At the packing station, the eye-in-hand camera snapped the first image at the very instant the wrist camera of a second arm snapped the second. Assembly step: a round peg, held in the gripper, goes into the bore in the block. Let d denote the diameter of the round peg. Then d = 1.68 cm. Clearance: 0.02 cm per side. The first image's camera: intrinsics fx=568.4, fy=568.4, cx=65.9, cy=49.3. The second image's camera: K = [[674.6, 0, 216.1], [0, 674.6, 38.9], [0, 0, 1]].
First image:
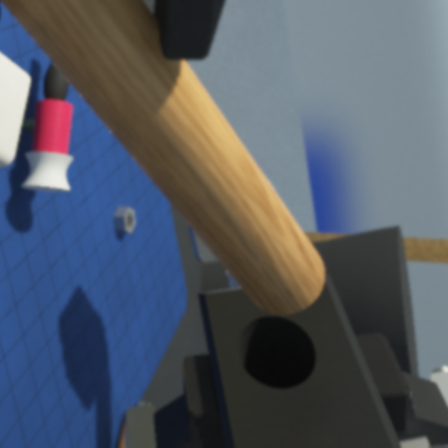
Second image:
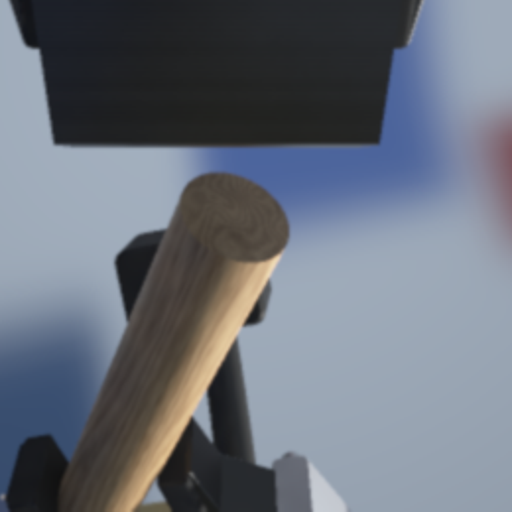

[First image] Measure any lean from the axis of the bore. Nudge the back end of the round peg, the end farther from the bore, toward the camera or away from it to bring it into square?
Away from it
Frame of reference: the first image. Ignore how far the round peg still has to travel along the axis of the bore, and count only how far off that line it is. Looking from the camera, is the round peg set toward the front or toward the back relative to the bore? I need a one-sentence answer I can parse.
It is set toward the back.
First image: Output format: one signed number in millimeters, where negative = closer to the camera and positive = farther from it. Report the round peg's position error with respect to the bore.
2
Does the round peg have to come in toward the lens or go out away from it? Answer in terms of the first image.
in
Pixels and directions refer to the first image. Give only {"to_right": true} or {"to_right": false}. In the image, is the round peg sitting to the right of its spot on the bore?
{"to_right": true}
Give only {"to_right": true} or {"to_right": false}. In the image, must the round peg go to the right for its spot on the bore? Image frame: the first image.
{"to_right": false}
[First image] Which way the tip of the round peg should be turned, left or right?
It should be turned to the left.
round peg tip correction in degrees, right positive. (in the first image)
-18
